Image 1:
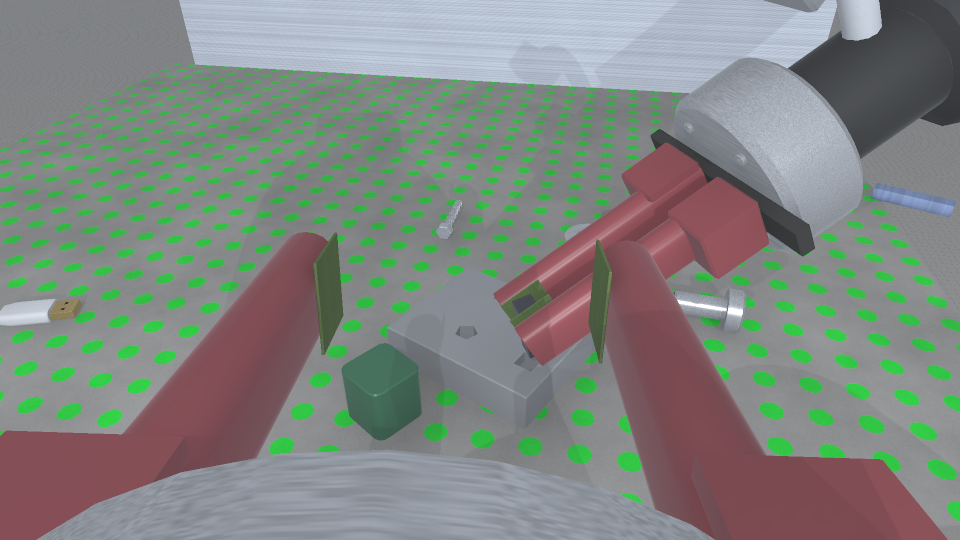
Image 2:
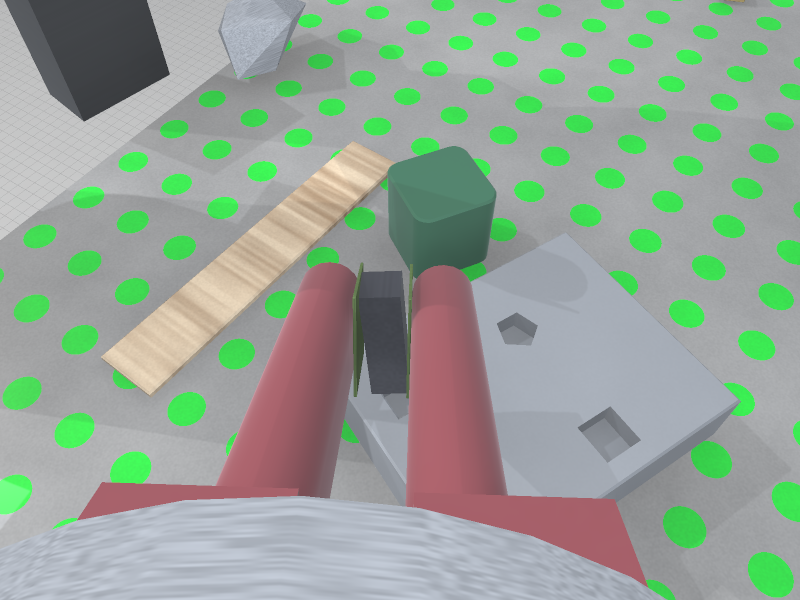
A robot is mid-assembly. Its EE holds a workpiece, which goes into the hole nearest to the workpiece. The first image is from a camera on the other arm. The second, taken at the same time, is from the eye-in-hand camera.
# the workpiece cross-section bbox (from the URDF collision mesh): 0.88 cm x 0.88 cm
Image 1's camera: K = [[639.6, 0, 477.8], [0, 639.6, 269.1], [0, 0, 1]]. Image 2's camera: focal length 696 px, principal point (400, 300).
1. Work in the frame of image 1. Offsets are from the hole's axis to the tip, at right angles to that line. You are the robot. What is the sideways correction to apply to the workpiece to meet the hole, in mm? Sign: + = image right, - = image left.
-3.0 mm
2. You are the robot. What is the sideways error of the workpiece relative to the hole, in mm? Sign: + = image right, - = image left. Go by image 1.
+3.0 mm
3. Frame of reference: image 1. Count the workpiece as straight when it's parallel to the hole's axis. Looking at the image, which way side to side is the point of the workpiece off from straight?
Right
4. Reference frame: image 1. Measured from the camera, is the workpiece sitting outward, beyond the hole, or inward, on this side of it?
Inward
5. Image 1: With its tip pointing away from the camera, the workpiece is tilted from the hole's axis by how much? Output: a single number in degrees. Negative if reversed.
10
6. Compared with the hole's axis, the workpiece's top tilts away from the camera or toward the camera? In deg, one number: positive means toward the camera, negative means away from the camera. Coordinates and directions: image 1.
10
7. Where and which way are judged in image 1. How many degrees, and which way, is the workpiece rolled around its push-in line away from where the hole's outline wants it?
34° clockwise.
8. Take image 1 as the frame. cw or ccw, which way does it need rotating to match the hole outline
ccw
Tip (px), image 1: (535, 348)
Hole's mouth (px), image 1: (527, 360)
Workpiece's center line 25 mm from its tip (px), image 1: (526, 310)
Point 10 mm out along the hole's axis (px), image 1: (528, 344)
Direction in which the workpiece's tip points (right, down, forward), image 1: [0.20, 0.72, 0.67]
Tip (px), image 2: (391, 379)
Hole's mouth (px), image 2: (405, 393)
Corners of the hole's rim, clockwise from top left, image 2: (378, 388), (410, 370), (431, 398), (399, 417)
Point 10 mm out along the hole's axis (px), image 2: (405, 373)
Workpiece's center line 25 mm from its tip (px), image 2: (382, 298)
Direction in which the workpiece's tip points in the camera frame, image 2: [0.07, 0.76, 0.64]
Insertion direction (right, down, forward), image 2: [0.00, 0.59, 0.81]
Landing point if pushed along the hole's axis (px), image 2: (391, 399)
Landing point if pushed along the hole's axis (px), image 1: (534, 364)
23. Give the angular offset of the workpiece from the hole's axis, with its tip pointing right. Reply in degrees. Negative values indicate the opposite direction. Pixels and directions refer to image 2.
4
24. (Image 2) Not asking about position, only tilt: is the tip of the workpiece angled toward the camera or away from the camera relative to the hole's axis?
Toward
